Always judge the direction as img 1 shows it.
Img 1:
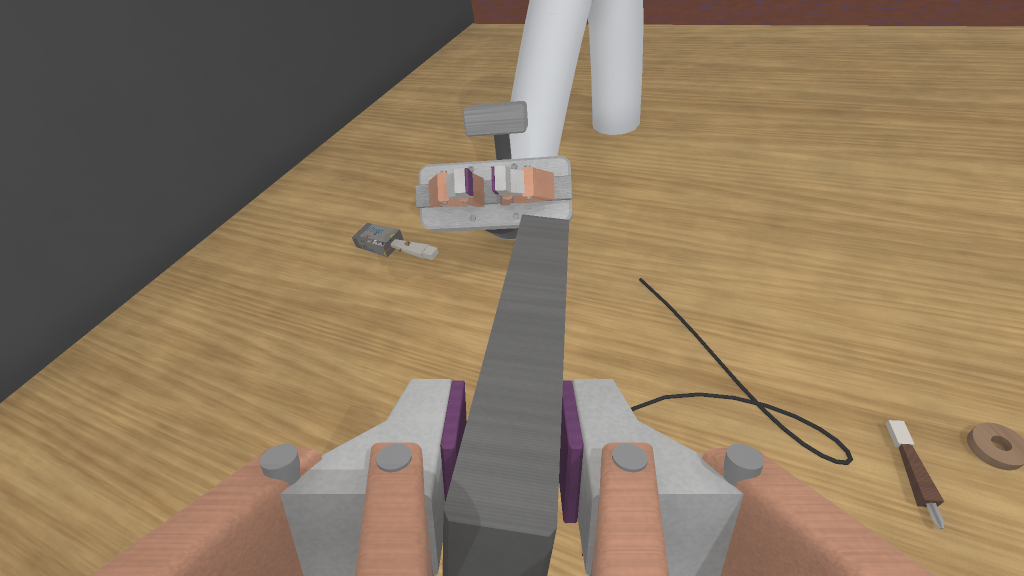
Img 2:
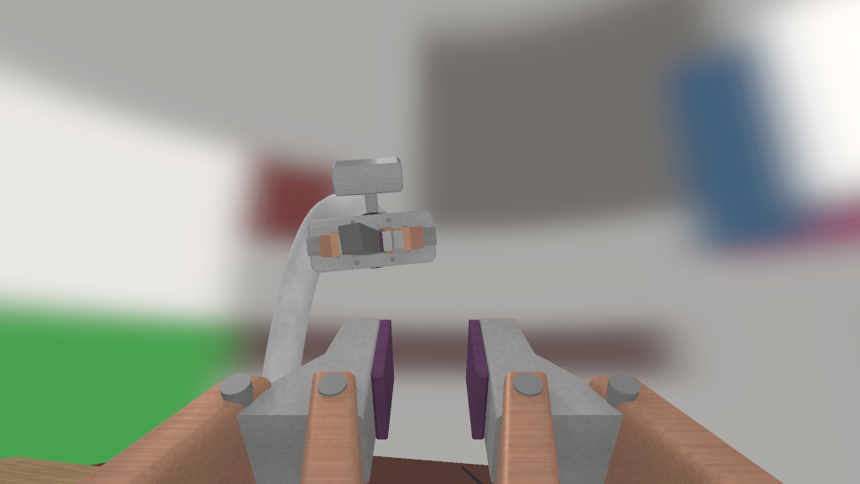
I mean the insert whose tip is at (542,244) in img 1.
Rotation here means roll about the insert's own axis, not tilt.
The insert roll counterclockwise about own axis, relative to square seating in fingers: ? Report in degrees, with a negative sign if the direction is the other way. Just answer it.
-5
